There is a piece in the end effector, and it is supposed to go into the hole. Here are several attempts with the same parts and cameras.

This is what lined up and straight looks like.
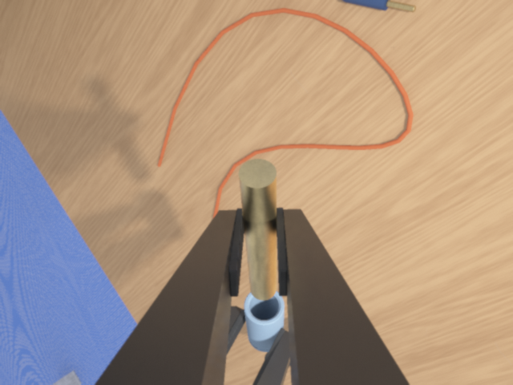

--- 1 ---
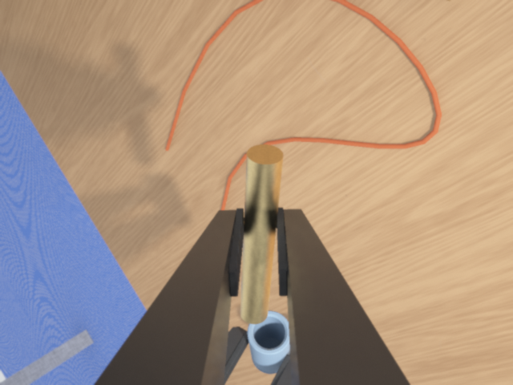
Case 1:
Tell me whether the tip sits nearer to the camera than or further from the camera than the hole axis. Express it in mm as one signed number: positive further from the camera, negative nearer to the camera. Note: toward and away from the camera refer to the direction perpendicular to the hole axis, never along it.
5.0
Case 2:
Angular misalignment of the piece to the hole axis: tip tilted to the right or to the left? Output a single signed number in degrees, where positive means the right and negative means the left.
-6.2
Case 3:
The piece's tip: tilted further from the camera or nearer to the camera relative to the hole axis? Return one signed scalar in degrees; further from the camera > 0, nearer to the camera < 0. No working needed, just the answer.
-18.6
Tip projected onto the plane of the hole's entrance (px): (255, 321)
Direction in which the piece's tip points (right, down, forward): [-0.05, 0.79, 0.61]

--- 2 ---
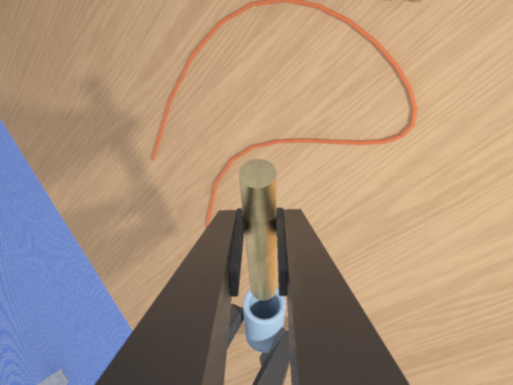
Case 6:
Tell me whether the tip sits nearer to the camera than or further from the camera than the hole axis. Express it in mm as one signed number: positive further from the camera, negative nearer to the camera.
3.8
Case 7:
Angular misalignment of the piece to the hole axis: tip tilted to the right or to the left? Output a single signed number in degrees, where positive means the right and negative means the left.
1.3
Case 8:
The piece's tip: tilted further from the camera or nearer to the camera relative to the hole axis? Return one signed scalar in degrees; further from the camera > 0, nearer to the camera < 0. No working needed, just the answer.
0.0
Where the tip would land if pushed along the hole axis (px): (263, 295)
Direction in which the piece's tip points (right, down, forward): [0.03, 0.61, 0.79]
